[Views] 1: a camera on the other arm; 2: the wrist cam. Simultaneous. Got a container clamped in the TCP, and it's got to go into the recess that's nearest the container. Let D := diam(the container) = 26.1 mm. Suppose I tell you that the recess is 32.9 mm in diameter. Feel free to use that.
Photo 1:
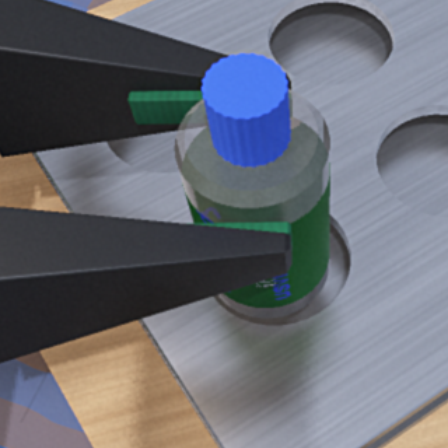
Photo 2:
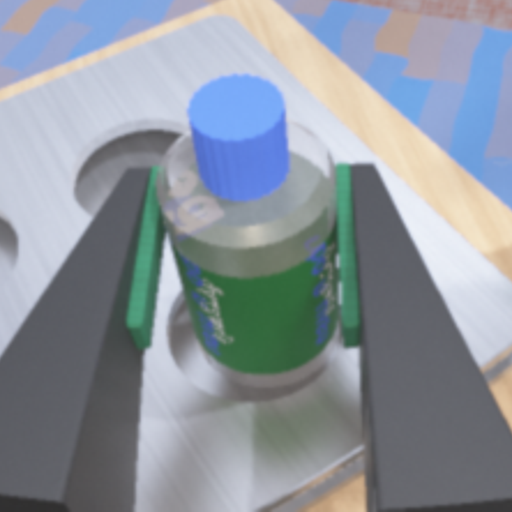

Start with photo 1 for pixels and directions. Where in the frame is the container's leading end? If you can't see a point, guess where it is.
(269, 267)

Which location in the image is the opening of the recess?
(276, 257)

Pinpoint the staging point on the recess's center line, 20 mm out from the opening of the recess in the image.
(270, 207)

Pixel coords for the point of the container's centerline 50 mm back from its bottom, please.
(249, 118)

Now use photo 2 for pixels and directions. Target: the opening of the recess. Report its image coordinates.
(254, 324)

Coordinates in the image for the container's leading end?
(268, 330)

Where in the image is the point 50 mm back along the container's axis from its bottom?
(241, 146)

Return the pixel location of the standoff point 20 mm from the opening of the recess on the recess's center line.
(243, 263)

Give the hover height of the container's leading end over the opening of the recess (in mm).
0 mm

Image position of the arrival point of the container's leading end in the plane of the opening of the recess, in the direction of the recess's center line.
(268, 331)

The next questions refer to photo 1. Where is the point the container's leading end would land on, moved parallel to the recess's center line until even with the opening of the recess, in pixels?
(269, 268)

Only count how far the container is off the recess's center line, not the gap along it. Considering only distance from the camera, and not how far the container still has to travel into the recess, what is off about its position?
It is too close to the camera

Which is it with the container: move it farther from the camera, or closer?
Move it farther from the camera, 2 mm.

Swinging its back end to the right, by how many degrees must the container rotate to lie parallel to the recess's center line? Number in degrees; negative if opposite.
0

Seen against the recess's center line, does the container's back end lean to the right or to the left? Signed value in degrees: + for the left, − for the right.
0

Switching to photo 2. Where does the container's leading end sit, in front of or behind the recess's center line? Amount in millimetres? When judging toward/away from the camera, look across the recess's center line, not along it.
in front, 2 mm

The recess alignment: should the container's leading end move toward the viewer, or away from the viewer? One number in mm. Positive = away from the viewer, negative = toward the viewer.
2
